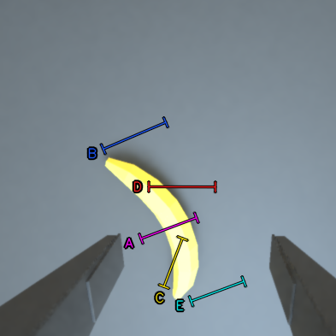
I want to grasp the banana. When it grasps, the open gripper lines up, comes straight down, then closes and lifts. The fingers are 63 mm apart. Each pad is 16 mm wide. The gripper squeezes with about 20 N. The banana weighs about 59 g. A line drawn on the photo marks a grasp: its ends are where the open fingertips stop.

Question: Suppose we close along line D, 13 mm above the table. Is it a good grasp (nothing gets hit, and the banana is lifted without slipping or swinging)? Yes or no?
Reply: No
